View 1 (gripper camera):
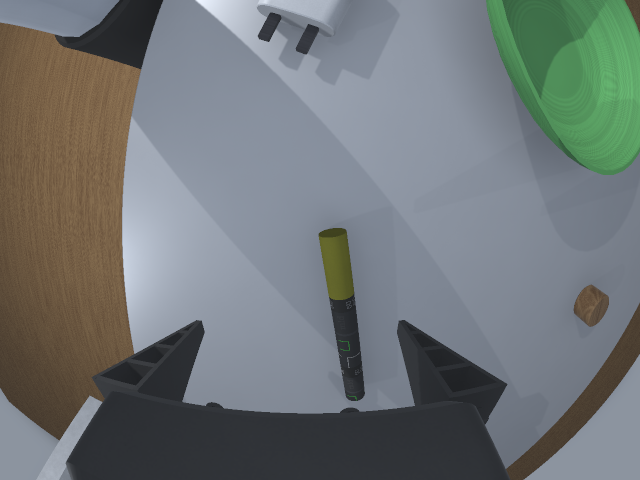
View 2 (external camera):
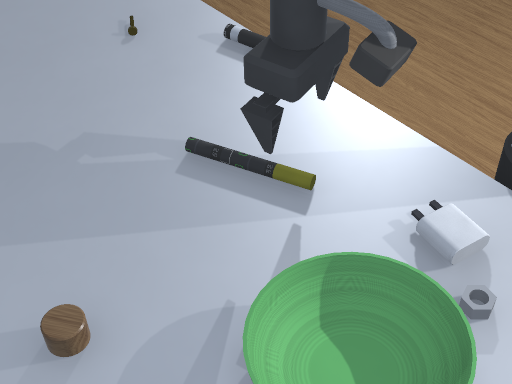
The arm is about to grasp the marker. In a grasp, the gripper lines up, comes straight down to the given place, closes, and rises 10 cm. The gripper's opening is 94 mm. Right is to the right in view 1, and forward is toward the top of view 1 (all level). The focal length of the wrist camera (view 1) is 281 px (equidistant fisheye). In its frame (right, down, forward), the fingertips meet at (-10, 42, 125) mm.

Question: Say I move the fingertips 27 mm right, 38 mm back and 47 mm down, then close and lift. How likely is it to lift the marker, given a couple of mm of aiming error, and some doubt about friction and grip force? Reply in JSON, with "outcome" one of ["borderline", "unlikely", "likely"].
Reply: {"outcome": "borderline"}

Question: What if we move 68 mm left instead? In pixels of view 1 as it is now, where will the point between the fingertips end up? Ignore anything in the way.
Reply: (167, 322)

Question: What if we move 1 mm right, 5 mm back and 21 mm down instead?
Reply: (303, 314)
